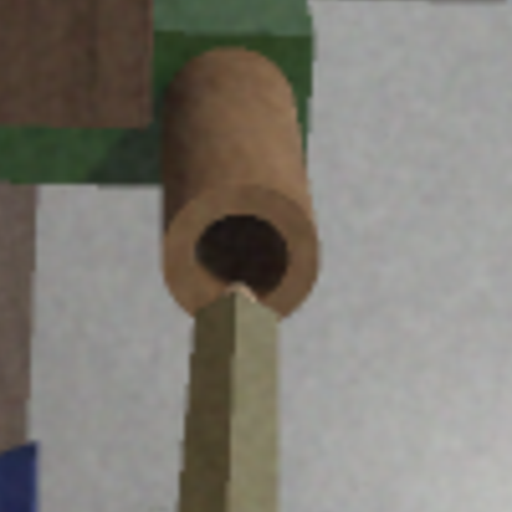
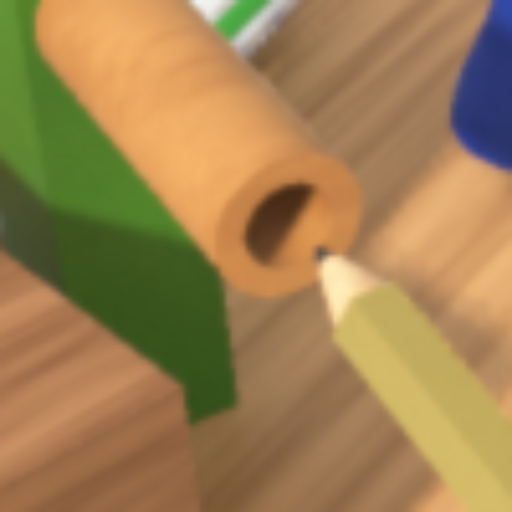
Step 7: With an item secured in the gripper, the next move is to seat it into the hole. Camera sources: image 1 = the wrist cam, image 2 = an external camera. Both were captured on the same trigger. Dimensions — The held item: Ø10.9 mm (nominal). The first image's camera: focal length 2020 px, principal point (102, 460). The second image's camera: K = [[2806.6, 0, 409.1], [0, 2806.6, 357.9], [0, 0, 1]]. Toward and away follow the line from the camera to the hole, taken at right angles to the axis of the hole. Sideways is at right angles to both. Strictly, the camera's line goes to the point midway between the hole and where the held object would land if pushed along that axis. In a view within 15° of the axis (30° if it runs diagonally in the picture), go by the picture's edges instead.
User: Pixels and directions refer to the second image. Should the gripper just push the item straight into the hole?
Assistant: Not yet. Tilt the item's back end 2° towards the camera, pivoting on its leading end. Move the item 0.7 mm left and 0.9 mm towards the camera. Then slide it straight in.
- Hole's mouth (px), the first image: (240, 259)
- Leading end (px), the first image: (237, 284)
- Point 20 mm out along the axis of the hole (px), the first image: (246, 326)
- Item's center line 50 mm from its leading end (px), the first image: (229, 478)
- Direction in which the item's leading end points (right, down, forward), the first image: [0.07, -0.46, 0.89]
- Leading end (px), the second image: (317, 249)
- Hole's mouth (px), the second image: (288, 225)
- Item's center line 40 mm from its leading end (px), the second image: (479, 451)
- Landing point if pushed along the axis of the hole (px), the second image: (297, 226)
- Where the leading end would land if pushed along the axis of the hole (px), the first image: (236, 267)
